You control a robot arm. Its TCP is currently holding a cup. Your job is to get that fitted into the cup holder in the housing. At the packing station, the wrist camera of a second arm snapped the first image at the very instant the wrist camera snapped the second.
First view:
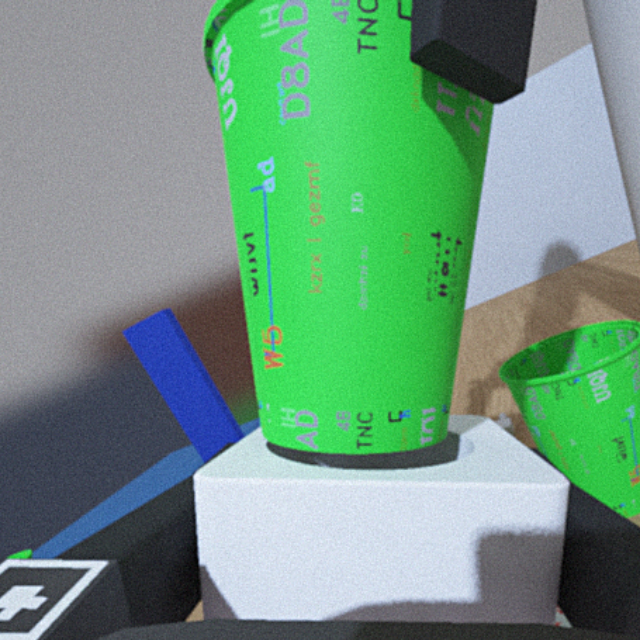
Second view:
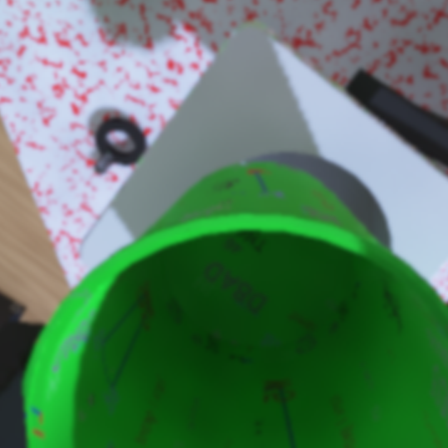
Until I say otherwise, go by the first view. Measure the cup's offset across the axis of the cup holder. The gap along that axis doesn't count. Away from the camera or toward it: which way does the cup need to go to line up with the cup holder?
toward

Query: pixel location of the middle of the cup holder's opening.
(371, 440)

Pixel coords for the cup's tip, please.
(355, 430)

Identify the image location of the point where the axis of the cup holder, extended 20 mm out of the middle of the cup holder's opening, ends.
(372, 360)

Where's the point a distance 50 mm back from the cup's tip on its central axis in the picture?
(357, 229)

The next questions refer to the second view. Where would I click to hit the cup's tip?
(258, 258)

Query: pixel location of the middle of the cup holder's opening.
(287, 256)

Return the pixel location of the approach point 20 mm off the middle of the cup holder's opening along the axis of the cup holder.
(289, 284)

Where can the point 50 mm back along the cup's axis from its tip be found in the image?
(257, 344)

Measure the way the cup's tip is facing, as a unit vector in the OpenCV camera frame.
[-0.01, -0.33, 0.94]

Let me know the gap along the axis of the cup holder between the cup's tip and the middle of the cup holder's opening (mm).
1.5 mm

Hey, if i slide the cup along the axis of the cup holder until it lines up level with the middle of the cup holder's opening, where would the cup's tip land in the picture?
(258, 257)

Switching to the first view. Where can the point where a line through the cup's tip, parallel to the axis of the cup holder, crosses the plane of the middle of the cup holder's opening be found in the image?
(355, 435)
